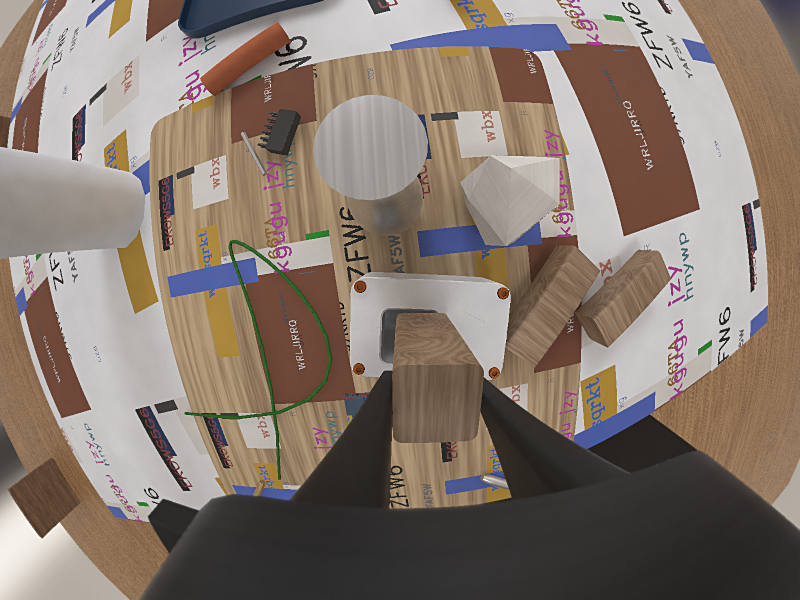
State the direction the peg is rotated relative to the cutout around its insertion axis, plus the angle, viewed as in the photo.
counterclockwise, 3°

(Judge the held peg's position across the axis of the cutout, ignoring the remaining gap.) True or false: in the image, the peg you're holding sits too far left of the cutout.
False
